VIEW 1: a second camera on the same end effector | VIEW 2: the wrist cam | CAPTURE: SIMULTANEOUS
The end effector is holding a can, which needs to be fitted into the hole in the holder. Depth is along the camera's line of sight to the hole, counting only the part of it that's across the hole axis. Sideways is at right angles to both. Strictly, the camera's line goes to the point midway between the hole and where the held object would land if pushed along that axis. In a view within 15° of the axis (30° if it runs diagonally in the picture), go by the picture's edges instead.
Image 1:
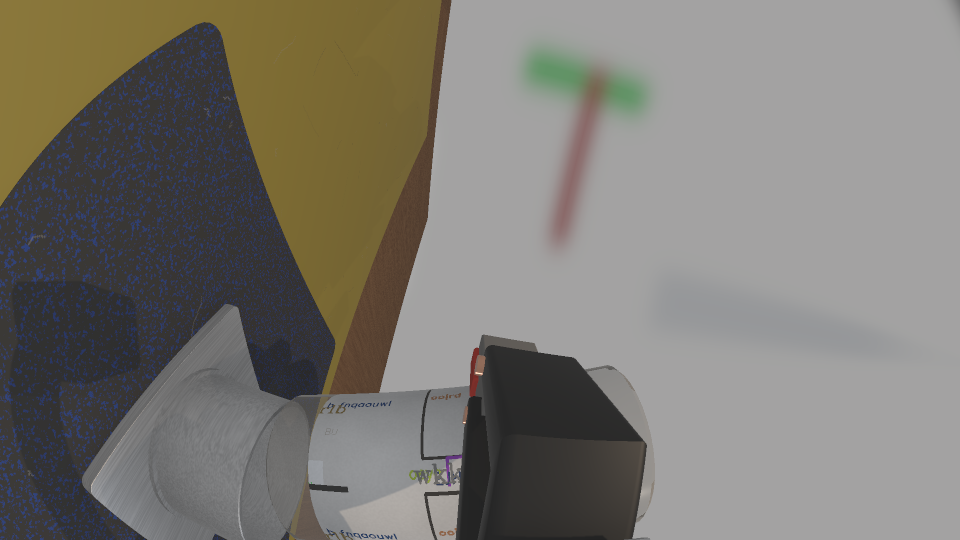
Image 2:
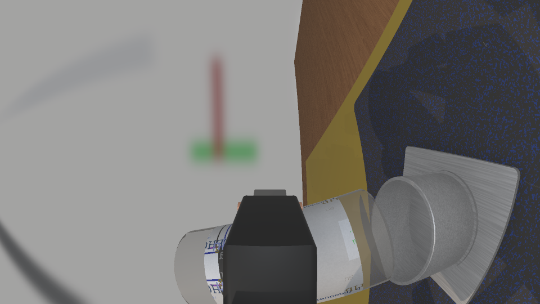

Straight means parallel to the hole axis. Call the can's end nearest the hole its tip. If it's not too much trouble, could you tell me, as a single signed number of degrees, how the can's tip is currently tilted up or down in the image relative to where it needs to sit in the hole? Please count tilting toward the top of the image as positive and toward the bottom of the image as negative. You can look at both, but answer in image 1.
-11.5°
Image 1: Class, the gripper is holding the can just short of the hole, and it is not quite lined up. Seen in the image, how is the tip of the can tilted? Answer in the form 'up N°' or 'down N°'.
down 11.5°
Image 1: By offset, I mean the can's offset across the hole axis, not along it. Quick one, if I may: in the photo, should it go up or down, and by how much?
Down, 7.9 mm
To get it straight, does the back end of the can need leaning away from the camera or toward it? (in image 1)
Away from the camera
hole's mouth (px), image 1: (280, 479)
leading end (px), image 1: (308, 469)
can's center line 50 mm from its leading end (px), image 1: (430, 471)
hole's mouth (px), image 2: (395, 232)
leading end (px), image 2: (375, 234)
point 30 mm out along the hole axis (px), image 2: (352, 239)
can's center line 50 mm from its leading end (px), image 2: (297, 258)
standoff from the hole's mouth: 10.8 mm
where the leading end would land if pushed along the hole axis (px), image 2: (389, 231)
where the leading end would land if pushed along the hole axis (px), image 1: (284, 461)
